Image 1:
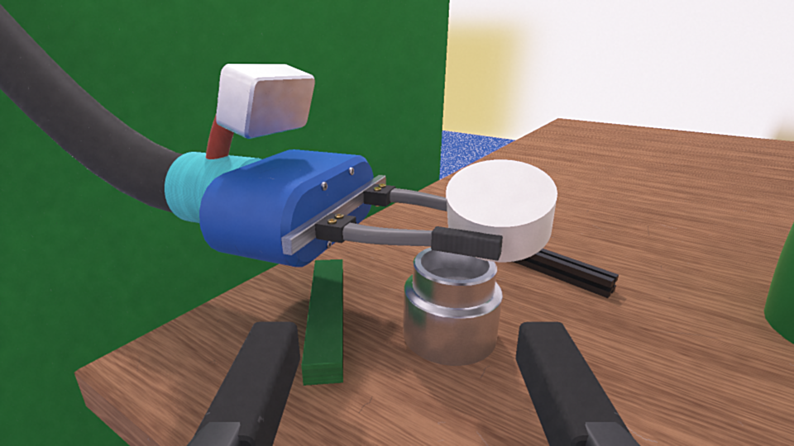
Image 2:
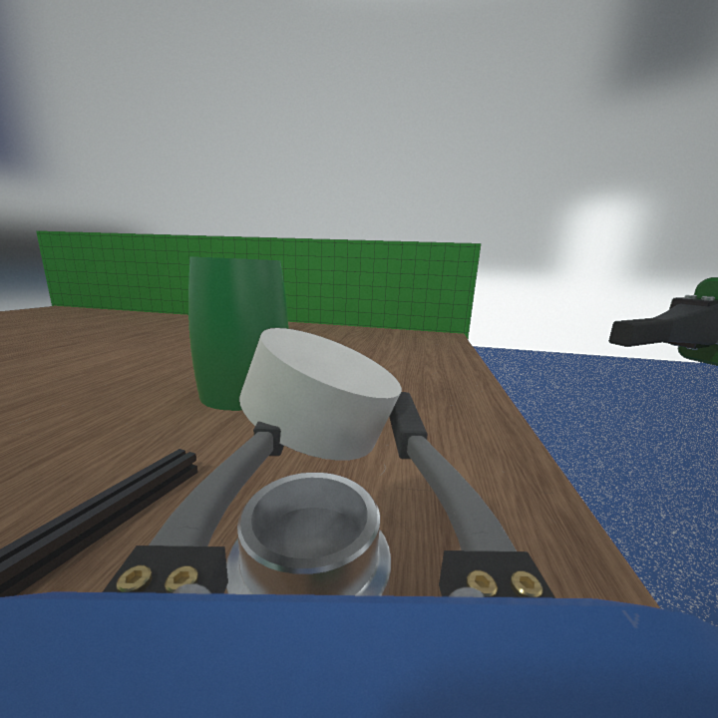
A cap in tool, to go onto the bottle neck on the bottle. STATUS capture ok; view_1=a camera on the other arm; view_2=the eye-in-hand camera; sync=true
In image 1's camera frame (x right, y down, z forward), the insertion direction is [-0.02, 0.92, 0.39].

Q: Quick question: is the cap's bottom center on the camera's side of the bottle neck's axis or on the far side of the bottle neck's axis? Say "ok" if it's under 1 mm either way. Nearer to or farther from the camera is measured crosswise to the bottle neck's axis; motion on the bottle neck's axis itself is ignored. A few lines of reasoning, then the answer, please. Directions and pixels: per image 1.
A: Image 1: bottom at (498, 225), bottle neck at (454, 262)
Image 2: bottom at (310, 415), bottle neck at (310, 511)
Let g be the gap along the axis, d the offset away from image 1's camera, and s the offset to the right in image 1
s ≈ 23.5 mm
In image 1 it looks 23.6 mm out along the axis: 0.88 g + 0.47 d - 0.02 s = 23.6
In image 2 it looks -0.1 mm across the axis (right is positive): -1.0 d - 0.06 s = -0.1
Solving: g = 28.1 mm, d = -1.3 mm
Final answer: camera's side
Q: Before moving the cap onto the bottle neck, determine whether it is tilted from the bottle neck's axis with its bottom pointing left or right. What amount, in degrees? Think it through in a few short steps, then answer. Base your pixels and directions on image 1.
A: Bottom at (498, 225)
20 mm back along its center line: (499, 198)
If it were straight, that would be at (502, 192)
The difference has a component of 2.7 px left
At about 1.85 px/mm, that's 2.7 / 1.85 = 1.5 mm
Its back end leans asin(1.5 / 20) = 4° that way, so its bottom points right
Final answer: right, 4°
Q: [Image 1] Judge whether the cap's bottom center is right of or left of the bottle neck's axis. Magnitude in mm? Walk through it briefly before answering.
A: Bottom at (498, 225), bottle neck at (454, 262)
Gap along the axis ≈ 28.0 mm
Pushed straight on, it lands at (493, 267)
Its miss has a component of 39.1 px right
Scale that way ≈ 1.66 px/mm
Offset = 39.1 / 1.66 = 23.6 mm
Final answer: right, 23.6 mm
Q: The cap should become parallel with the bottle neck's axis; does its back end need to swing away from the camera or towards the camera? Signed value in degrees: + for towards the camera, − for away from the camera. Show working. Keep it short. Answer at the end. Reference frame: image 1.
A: If it were straight, the cap would be seen about 67° from end-on
It's seen about 47° from end-on
Its back end leans 67 - 47 = 20° towards the camera, so its bottom points away from the camera
Final answer: -20
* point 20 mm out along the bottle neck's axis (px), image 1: (457, 233)
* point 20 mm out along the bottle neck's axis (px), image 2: (310, 464)
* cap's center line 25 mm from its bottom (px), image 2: (333, 361)
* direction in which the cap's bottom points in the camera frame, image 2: [-0.39, 0.88, 0.26]
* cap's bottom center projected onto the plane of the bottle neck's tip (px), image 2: (310, 474)
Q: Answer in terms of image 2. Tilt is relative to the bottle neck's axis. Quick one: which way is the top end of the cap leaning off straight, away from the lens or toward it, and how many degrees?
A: Toward the lens, 3°
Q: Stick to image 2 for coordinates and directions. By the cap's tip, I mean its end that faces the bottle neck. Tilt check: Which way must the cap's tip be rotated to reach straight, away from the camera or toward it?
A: The tip must be rotated 3° toward the camera.
